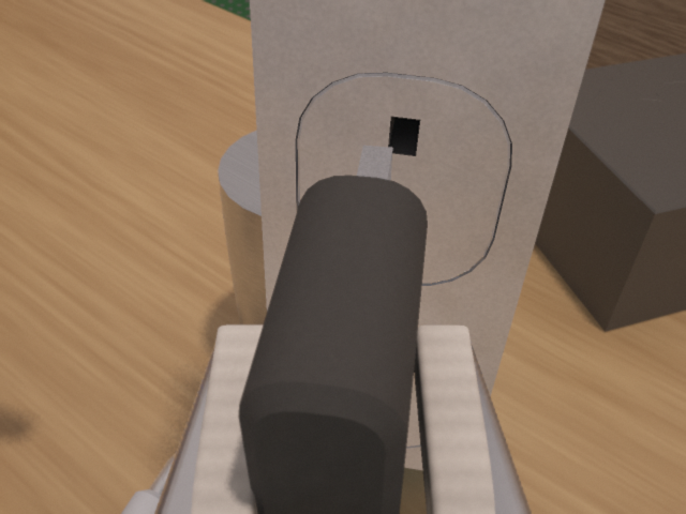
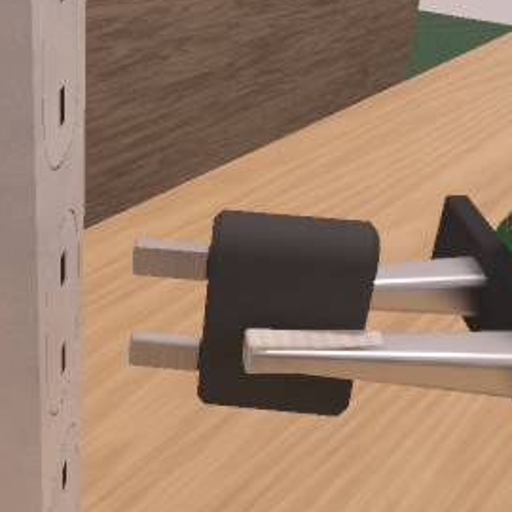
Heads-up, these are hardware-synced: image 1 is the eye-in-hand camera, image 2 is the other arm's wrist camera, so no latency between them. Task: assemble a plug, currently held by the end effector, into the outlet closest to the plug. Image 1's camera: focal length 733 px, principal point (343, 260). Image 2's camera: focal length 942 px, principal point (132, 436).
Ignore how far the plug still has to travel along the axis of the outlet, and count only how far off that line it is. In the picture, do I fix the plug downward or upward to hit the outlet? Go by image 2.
Fix it downward in the picture.
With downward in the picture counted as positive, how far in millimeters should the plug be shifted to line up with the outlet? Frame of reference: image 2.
+3.7 mm
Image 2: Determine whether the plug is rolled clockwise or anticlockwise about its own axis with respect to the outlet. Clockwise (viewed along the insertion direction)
anticlockwise
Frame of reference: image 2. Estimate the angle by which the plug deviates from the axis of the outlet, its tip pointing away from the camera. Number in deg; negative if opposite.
-1
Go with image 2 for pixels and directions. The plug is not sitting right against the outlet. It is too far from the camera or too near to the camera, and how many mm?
Too near to the camera, by 4.3 mm.
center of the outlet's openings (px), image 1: (397, 191)
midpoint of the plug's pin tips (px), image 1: (375, 223)
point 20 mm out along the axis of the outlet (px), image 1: (382, 273)
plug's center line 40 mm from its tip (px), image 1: (334, 458)
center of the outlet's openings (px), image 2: (63, 314)
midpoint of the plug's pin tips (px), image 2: (131, 303)
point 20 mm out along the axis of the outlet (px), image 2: (154, 323)
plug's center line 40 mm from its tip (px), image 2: (321, 320)
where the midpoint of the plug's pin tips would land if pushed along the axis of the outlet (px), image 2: (61, 296)
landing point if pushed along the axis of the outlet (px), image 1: (387, 164)
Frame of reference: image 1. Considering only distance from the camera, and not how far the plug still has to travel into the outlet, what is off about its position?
It is too close to the camera
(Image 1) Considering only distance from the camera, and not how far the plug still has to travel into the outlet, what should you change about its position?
Move it farther from the camera
